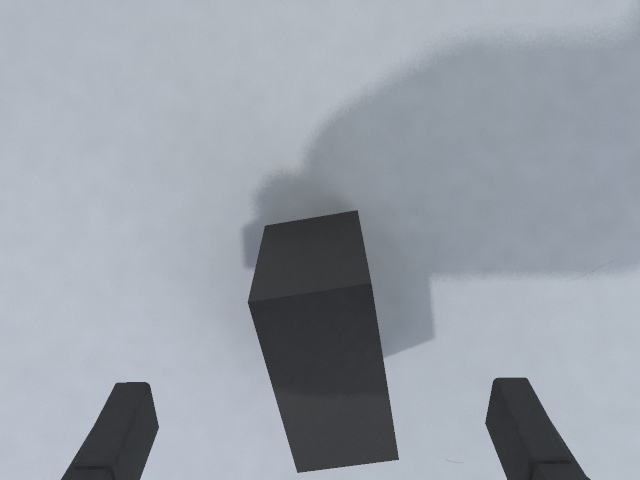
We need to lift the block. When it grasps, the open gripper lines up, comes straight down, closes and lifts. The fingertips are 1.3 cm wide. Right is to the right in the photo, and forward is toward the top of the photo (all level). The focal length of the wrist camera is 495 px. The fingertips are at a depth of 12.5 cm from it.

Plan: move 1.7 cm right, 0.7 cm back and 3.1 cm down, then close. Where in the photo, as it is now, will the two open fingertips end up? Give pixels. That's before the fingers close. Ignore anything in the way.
(242, 350) and (509, 347)

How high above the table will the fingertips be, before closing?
2.9 cm

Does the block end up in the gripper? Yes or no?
Yes

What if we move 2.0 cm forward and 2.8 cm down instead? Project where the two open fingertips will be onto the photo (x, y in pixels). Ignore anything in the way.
(173, 281) and (468, 277)

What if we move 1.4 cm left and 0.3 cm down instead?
(105, 397) and (432, 393)
